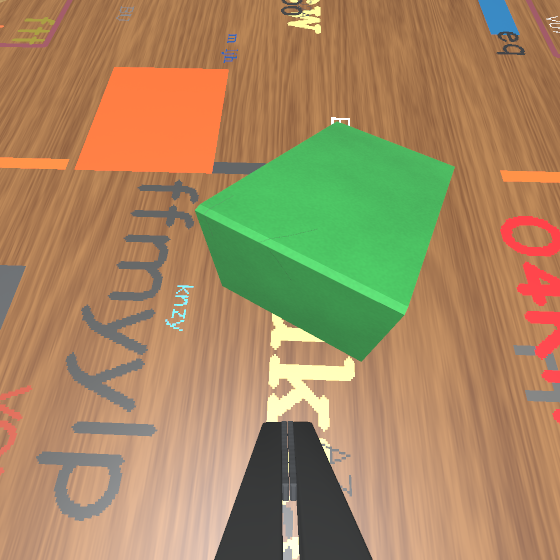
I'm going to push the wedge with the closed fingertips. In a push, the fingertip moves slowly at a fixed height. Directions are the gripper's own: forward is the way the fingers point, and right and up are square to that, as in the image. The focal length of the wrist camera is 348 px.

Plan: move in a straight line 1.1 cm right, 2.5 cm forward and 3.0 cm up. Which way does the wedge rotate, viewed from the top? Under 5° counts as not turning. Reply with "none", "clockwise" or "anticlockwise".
none
